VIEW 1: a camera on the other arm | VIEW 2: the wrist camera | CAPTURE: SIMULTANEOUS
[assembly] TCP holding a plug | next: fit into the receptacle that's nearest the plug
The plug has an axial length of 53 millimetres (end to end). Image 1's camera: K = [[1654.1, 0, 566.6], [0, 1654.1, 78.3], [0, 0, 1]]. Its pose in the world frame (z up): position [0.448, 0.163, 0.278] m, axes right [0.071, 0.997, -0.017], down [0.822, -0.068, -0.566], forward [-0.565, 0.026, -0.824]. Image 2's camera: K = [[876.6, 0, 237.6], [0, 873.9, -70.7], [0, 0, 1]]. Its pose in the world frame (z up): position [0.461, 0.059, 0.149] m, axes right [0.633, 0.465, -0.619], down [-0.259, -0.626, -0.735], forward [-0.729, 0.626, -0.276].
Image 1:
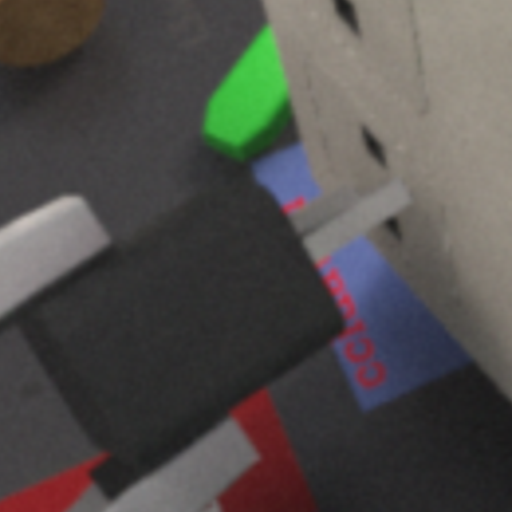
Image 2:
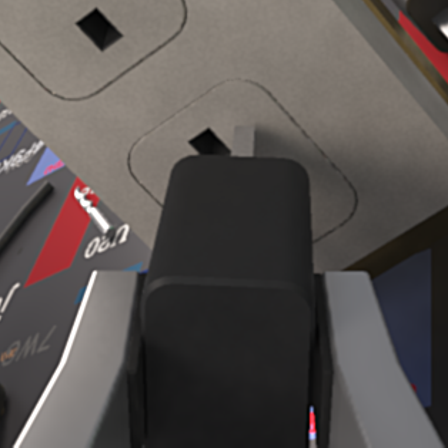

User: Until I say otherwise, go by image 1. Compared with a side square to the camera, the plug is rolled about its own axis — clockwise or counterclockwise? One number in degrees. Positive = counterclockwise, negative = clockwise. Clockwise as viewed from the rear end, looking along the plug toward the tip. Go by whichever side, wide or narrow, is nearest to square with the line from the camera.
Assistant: -9
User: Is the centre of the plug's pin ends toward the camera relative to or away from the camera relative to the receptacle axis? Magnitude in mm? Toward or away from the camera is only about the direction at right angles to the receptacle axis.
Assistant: 0.0 mm
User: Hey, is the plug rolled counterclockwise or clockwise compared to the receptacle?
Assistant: Clockwise
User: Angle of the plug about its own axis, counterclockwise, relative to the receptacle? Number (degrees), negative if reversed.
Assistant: -39
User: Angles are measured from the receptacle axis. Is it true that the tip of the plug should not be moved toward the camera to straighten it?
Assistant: No
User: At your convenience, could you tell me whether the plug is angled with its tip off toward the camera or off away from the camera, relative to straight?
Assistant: Away
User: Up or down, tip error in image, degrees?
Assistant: Down 3°
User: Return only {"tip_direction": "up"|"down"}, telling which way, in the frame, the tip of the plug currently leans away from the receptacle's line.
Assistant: {"tip_direction": "down"}
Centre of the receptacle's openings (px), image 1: [382, 185]
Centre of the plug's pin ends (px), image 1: [376, 190]
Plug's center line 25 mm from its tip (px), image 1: [238, 278]
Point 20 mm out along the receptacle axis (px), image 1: [275, 261]
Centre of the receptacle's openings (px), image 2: [243, 182]
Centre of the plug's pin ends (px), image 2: [243, 186]
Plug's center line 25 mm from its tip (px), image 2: [237, 265]
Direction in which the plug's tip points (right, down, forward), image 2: [0.05, -0.28, 0.96]
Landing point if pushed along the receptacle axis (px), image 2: [243, 182]
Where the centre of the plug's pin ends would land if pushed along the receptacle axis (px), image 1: [382, 185]
